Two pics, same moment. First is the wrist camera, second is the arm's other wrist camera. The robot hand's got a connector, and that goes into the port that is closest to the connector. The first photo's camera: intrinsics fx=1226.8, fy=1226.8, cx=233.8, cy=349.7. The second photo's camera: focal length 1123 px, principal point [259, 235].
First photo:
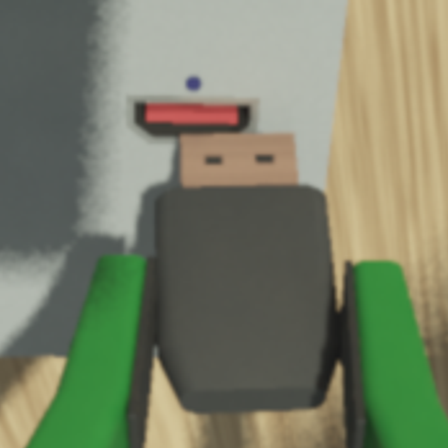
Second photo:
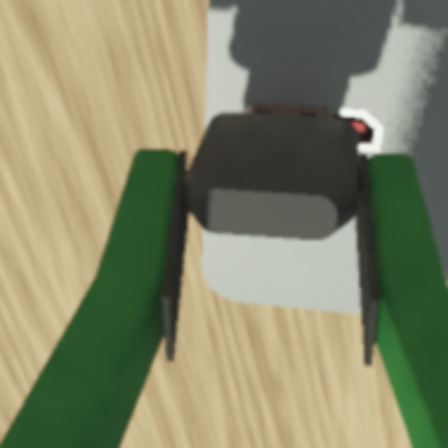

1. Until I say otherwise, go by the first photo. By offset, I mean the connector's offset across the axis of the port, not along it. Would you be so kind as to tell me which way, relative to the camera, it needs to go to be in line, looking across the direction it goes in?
Toward the camera
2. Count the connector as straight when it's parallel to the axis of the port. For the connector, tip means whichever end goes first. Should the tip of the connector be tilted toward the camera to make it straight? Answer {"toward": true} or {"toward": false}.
{"toward": false}
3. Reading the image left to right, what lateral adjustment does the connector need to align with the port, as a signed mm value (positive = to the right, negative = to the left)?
-5.4 mm
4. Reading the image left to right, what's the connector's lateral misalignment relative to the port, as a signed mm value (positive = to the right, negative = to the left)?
+5.4 mm
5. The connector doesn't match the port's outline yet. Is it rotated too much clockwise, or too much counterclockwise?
It's rotated too much counterclockwise.
